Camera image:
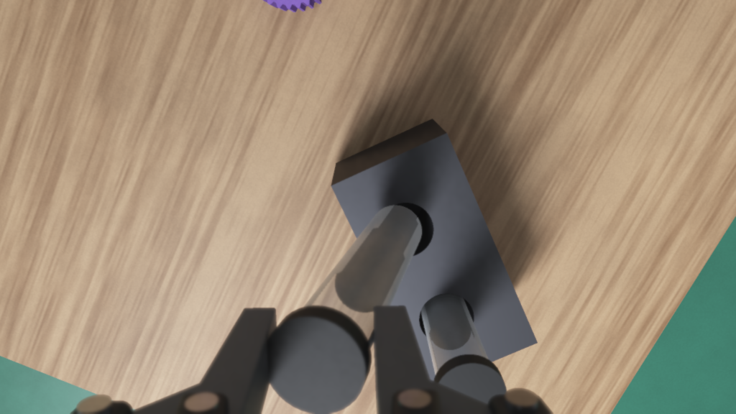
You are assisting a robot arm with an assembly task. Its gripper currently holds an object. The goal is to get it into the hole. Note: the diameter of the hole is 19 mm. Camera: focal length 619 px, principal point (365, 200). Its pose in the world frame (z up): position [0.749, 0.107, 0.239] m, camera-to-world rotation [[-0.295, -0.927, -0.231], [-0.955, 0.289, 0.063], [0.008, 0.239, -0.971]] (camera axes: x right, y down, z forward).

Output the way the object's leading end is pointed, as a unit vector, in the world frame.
[-0.06, -0.22, -0.97]
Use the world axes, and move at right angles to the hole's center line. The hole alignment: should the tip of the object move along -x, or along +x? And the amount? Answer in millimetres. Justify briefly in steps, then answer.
Move right ≈ 2.6 mm, along [-0.08, -1.00, 0.00]
Move to the far side ≈ 4.2 mm, along [-1.00, 0.08, 0.00]
x: 2.6 × -0.08 + 4.2 × -1.0 = -4.4 mm
Final answer: -x, 4.4 mm
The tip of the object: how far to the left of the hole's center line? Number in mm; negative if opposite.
2.6
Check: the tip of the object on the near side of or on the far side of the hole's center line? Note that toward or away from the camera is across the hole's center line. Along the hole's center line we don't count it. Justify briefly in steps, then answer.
Leading end at (396, 229), hole at (405, 230)
Gap along the axis ≈ 10.5 mm
Pushed straight in, it lands at (395, 220)
Its miss has a component of 12.0 px to the near side
Scale that way ≈ 2.89 px/mm
Offset = 12.0 / 2.89 = 4.2 mm
Final answer: Near side
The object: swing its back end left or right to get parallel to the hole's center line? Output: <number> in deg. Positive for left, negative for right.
-13
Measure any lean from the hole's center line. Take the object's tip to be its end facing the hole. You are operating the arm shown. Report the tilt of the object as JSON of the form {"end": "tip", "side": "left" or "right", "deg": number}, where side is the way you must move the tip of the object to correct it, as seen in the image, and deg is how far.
{"end": "tip", "side": "left", "deg": 13}
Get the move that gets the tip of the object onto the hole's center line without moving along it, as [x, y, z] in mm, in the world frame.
[-4.3, -2.2, 0.0]
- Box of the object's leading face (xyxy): [374, 206, 419, 251]
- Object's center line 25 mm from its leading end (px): (381, 254)
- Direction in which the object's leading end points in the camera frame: [0.22, -0.24, 0.95]
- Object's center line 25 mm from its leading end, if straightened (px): (401, 254)
